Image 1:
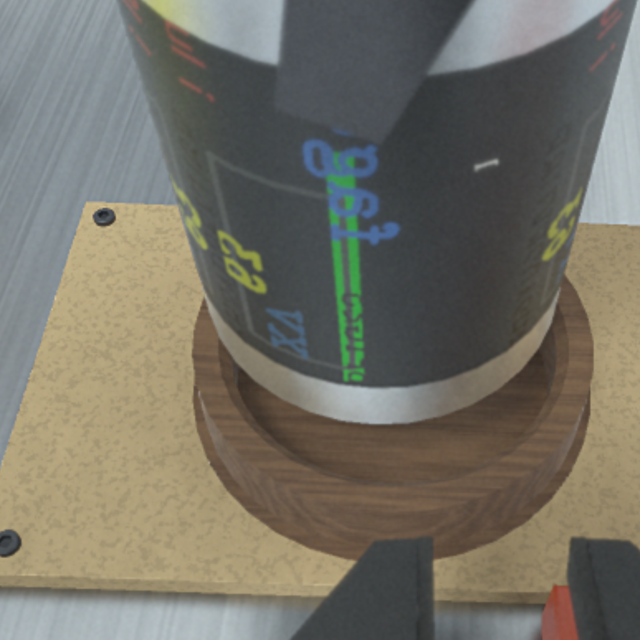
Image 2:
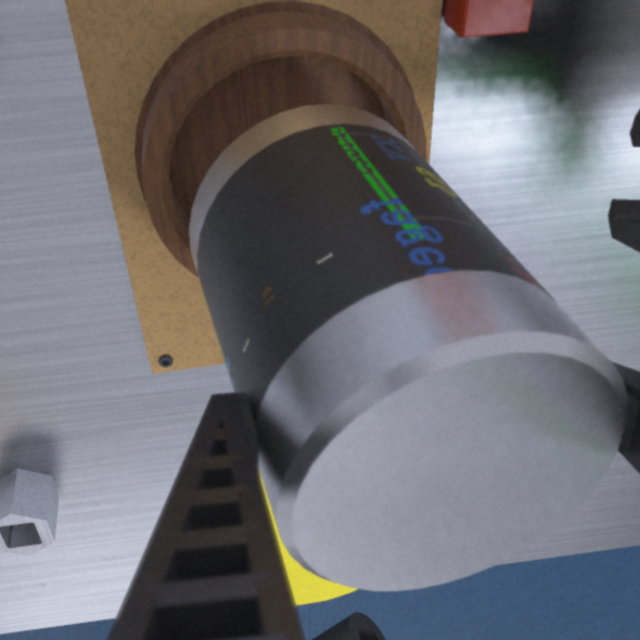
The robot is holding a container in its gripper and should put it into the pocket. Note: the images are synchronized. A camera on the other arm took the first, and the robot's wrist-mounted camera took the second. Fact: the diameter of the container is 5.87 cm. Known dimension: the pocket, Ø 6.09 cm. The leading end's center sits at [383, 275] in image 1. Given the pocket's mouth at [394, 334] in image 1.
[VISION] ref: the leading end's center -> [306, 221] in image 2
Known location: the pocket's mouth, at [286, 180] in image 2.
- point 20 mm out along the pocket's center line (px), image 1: [397, 260]
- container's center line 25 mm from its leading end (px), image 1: [382, 173]
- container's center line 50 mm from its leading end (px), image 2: [377, 346]
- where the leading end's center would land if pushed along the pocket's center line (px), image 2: [294, 187]
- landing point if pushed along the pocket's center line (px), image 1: [382, 342]
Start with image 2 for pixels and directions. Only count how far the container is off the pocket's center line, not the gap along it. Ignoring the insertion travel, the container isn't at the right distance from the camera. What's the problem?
It's too far from the camera.
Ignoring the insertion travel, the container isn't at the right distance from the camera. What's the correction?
Bring it closer to the camera.
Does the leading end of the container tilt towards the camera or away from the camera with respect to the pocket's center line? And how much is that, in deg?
towards, 2°
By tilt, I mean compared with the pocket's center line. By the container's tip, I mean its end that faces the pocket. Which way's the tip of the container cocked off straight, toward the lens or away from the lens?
Toward
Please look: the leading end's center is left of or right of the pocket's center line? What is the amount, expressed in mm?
right, 1.3 mm
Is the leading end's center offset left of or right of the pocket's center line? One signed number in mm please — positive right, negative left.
1.3
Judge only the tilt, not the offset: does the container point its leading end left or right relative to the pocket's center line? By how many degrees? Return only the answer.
left, 5°
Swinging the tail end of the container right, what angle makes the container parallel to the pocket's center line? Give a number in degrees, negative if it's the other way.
-5
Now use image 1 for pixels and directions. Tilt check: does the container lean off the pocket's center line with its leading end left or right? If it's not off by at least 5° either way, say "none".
none
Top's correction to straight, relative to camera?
6° away from the camera.
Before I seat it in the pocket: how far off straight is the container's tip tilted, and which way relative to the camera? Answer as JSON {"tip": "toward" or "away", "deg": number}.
{"tip": "away", "deg": 6}
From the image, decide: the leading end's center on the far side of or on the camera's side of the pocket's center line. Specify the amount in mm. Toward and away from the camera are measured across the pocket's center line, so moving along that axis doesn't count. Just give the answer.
camera's side, 1.9 mm
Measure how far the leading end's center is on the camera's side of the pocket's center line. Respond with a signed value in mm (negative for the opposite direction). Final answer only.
1.9
